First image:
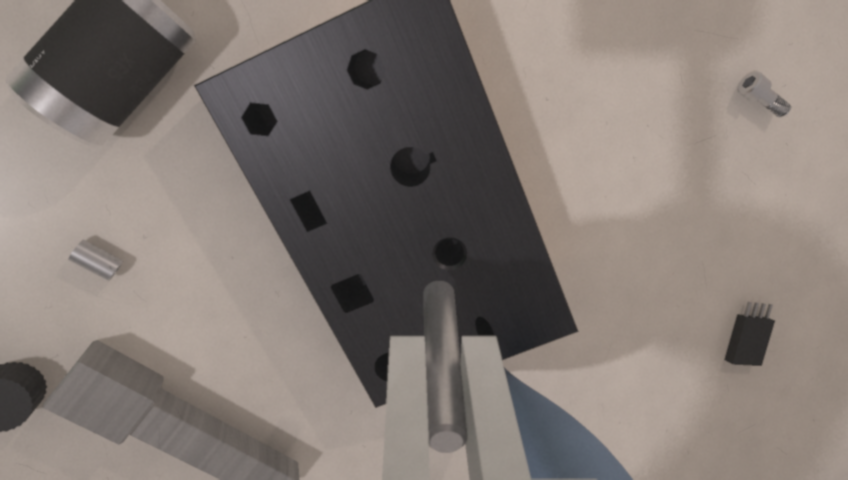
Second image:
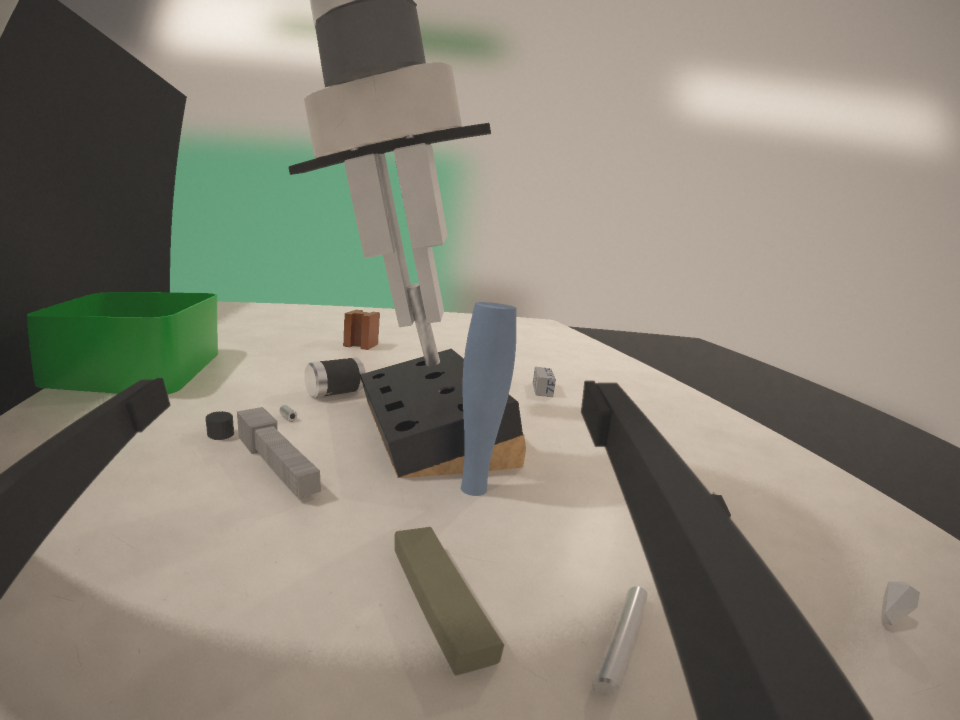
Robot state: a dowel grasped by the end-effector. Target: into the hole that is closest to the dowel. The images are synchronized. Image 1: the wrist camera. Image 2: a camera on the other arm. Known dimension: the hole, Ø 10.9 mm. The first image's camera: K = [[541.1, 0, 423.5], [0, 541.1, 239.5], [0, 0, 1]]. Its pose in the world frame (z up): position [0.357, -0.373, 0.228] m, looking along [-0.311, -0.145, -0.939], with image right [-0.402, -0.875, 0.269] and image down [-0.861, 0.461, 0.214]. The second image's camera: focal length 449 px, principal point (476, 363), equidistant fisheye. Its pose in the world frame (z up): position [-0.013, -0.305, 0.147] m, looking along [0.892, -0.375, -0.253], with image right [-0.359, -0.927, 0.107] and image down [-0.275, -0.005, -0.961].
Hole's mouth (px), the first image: (449, 253)
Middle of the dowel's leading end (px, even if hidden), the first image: (438, 291)
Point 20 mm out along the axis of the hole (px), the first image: (452, 275)
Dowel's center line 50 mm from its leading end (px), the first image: (444, 406)
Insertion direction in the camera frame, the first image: [-0.01, -0.34, 0.94]
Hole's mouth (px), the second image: (446, 390)
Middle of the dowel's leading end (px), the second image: (433, 364)
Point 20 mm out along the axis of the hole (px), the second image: (441, 365)
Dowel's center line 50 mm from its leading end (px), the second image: (417, 300)
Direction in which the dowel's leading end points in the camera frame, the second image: [0.17, 0.84, 0.52]
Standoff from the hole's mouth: 23.4 mm
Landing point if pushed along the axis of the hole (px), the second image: (439, 393)
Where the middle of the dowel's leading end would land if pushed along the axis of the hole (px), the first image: (436, 264)

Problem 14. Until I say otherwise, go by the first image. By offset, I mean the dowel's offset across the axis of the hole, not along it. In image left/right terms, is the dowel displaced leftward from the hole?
Yes

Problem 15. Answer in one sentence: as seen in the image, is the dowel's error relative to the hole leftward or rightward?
Its error is leftward.

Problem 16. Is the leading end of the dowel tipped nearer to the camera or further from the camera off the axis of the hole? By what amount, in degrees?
Nearer, 11 degrees

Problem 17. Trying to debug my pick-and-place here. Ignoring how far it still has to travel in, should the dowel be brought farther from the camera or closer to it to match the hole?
Closer

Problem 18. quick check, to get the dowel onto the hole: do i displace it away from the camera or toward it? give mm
toward the camera, 3.8 mm

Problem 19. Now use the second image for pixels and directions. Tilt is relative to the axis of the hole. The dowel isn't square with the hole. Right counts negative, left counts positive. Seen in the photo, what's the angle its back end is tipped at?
2°
